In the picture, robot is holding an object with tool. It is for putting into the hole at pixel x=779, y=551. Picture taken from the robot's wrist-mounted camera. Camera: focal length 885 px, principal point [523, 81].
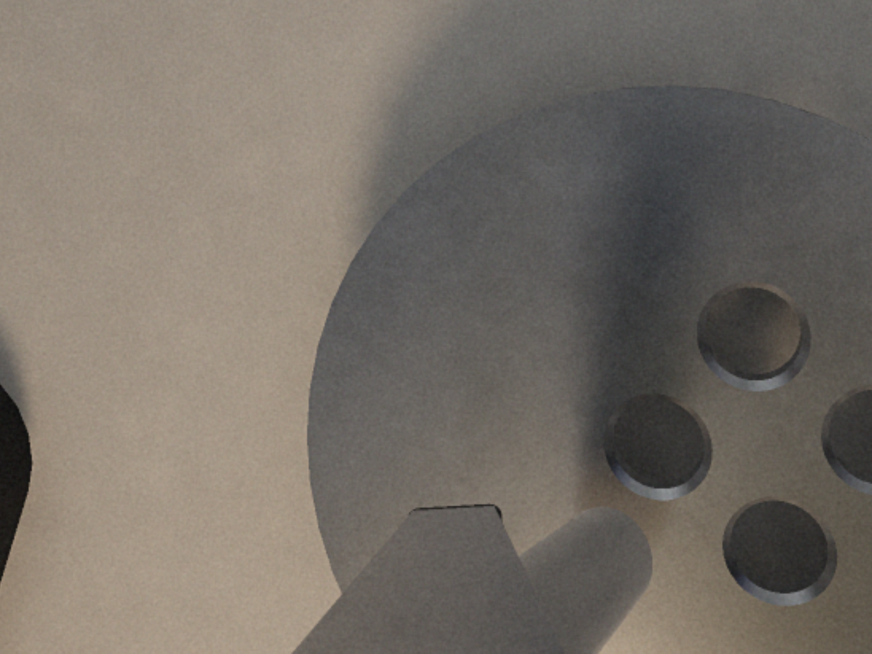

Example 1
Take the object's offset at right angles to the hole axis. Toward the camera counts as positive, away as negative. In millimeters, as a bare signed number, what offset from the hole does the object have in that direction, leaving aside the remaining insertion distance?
-1.6

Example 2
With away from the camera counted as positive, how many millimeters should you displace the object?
-1.6 mm

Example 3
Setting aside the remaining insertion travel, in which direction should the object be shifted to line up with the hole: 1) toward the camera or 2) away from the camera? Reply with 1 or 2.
1

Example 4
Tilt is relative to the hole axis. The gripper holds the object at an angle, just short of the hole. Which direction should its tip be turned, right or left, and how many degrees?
Left, 8 degrees

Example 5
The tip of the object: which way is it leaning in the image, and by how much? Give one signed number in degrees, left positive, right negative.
-8°

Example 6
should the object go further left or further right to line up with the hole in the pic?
further right

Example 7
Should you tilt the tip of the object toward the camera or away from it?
toward
